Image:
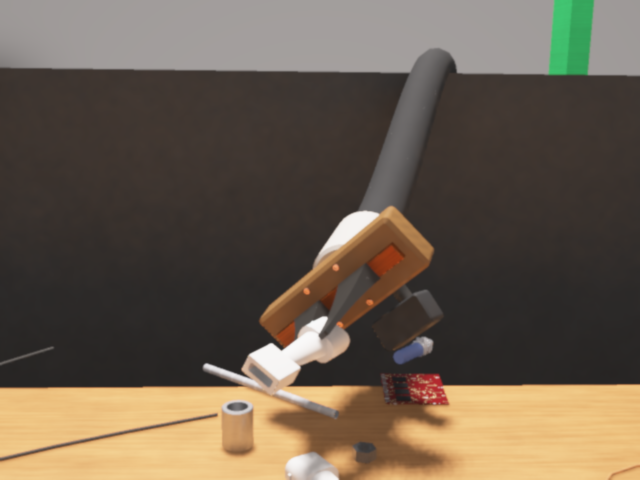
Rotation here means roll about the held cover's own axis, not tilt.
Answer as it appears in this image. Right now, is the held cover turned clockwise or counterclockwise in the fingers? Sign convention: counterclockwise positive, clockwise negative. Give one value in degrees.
+20

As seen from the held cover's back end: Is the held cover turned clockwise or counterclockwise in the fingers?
Clockwise

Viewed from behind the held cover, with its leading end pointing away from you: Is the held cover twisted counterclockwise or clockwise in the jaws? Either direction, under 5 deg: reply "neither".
Clockwise
